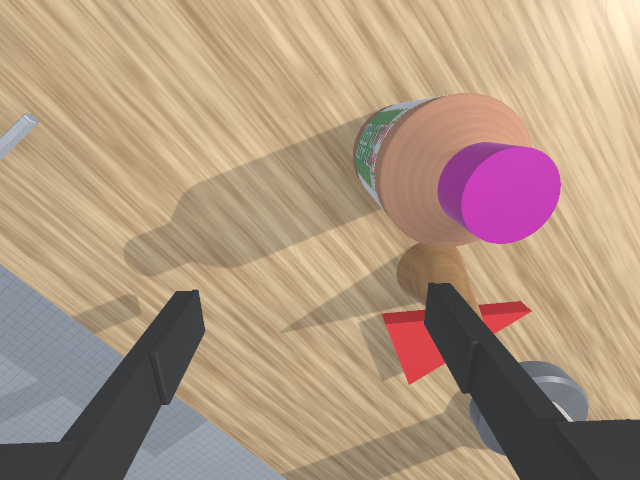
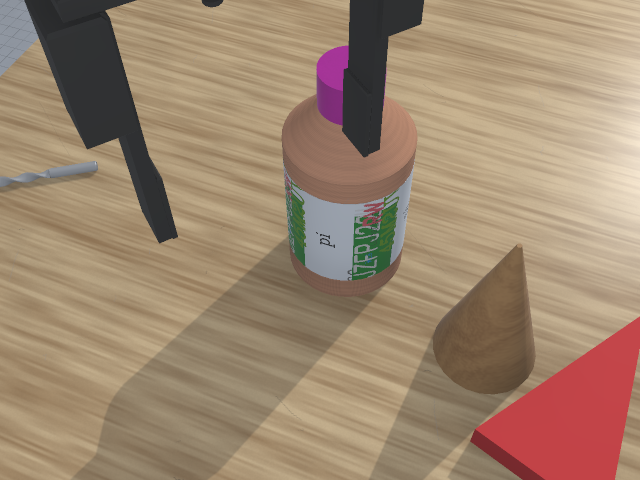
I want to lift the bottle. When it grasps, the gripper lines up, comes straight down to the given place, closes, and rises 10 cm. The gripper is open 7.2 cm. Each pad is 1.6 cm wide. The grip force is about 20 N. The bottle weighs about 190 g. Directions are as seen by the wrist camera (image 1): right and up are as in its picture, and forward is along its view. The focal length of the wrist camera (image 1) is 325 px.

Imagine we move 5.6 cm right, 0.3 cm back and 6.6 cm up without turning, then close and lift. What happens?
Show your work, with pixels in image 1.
Open fingertips: (378, 100) and (605, 96)
Their height above the table: 10.2 cm
Way in: clear.
Between the pads: nothing. They close 0.4 cm to the side of it.
Answer: The fingers miss it, and close on air.
